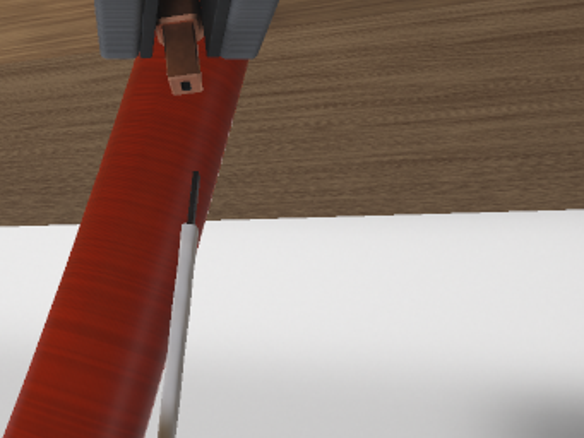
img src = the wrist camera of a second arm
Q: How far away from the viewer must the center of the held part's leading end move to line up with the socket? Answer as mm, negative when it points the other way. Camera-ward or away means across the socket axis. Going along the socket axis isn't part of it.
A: 0
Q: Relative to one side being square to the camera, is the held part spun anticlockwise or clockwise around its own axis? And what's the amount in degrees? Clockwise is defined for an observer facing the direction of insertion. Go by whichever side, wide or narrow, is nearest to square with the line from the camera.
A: Unclear from this view: somewhere between 11.0 degrees clockwise and 24.0 degrees anticlockwise. I'd look again from closer, or from another side.
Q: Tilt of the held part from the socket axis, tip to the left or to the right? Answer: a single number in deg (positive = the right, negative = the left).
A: 12.6
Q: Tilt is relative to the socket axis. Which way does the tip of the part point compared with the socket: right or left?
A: Right
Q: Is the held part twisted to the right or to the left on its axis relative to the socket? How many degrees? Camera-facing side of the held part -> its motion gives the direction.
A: Can't tell exactly from this view: probably between 16.0 degrees left and 20.0 degrees right. I'd look again from closer, or from another side.
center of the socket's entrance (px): [185, 86]
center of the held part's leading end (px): [196, 174]
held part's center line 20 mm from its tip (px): [183, 288]
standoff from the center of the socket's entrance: 17 mm
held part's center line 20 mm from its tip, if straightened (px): [210, 289]
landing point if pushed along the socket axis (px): [186, 85]
